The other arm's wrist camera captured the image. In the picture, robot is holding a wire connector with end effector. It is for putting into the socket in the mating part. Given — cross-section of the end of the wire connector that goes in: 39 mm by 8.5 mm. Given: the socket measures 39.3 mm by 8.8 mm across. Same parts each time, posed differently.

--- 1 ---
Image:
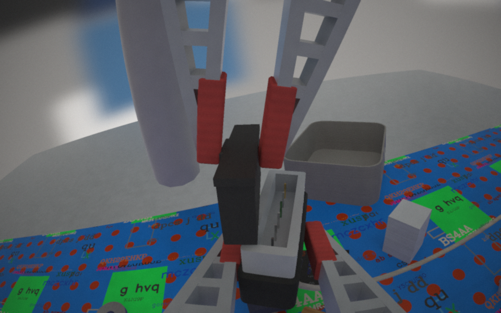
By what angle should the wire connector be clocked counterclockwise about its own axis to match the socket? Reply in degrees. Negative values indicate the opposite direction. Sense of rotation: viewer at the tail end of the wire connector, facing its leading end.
-10

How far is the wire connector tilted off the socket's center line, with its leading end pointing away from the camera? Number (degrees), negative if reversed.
-1
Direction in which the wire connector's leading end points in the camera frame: [0.05, 0.92, 0.40]

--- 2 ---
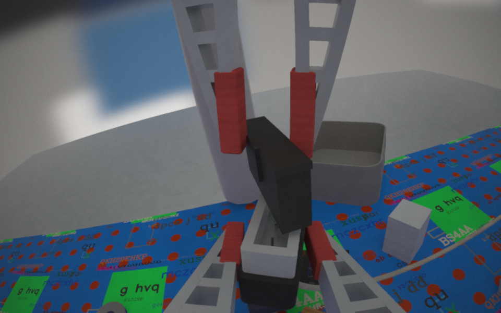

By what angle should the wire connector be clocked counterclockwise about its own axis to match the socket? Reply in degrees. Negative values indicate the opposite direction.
-26

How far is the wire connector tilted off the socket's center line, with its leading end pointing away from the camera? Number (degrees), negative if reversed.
2
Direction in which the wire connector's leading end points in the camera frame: [0.15, 0.89, 0.43]

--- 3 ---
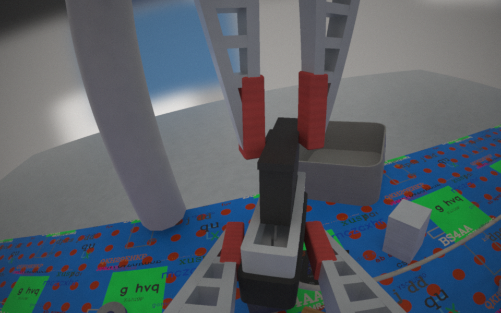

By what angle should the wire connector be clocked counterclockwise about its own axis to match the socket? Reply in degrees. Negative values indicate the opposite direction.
0

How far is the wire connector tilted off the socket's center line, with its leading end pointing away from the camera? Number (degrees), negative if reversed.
0
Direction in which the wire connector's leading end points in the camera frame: [0.03, 0.91, 0.42]

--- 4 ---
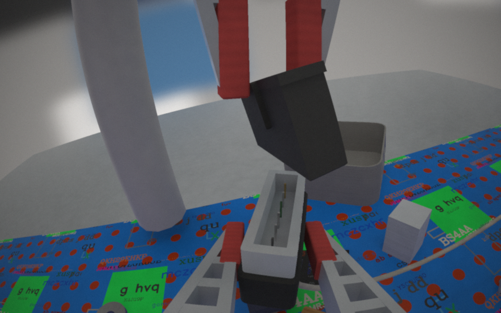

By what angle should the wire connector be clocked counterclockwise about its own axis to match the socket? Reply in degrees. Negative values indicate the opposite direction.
-28

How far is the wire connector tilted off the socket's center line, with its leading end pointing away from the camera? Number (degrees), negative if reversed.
-5
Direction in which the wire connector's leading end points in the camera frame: [0.33, 0.90, 0.28]

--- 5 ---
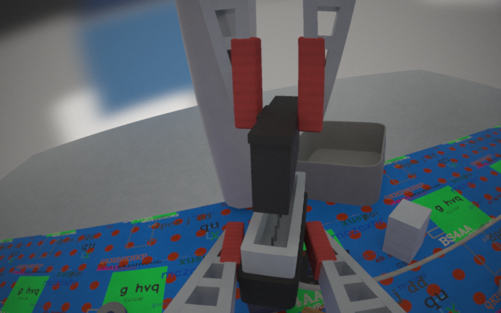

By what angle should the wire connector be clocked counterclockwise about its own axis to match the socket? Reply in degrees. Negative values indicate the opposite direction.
0

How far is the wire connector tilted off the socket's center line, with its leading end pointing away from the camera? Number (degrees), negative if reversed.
0
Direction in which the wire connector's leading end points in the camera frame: [0.03, 0.91, 0.42]

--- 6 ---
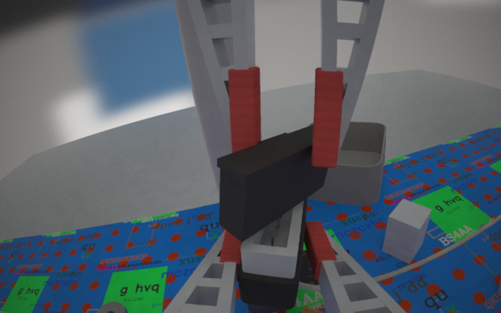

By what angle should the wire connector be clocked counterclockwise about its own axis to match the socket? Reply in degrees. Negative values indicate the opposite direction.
31

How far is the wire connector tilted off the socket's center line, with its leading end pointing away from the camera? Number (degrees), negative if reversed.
2
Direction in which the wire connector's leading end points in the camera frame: [-0.08, 0.88, 0.46]
